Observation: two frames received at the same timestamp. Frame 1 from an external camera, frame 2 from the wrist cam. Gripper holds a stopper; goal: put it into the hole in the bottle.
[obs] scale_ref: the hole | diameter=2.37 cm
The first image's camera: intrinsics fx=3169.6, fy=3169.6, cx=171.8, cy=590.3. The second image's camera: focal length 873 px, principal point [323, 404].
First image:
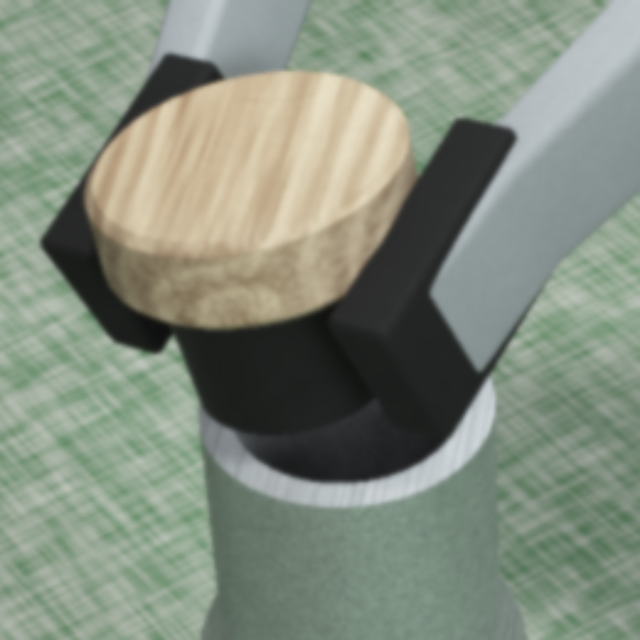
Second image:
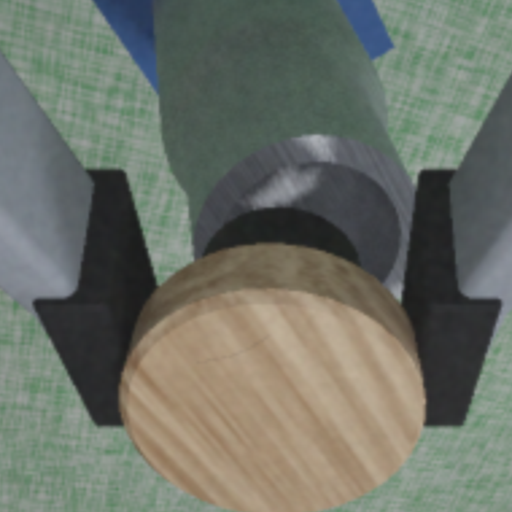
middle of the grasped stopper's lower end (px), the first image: [297, 373]
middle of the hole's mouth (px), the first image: [345, 405]
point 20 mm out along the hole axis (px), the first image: [335, 251]
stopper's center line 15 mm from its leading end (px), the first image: [267, 251]
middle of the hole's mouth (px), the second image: [311, 247]
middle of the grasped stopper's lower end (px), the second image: [281, 279]
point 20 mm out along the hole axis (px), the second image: [339, 340]
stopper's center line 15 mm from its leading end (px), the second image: [276, 353]
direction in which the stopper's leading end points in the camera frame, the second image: [0.00, -0.67, 0.74]
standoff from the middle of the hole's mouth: 0.37 cm
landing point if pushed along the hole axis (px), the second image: [277, 263]
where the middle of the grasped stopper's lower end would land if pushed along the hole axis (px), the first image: [299, 400]
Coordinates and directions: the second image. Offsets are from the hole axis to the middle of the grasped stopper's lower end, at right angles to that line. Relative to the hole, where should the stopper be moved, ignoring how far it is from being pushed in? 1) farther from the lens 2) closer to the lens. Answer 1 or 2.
2
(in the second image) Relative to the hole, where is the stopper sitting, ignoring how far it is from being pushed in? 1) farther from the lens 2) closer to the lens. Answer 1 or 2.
1
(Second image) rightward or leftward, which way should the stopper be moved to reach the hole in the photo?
rightward
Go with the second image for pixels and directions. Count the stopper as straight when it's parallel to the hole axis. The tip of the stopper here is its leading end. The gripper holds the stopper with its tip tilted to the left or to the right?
The tip is tilted to the right.
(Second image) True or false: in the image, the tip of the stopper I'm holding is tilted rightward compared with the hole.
True
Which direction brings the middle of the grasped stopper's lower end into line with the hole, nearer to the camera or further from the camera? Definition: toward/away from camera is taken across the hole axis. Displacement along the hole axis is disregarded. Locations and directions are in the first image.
nearer
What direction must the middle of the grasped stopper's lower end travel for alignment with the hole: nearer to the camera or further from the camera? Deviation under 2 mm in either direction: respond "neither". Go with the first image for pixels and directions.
neither
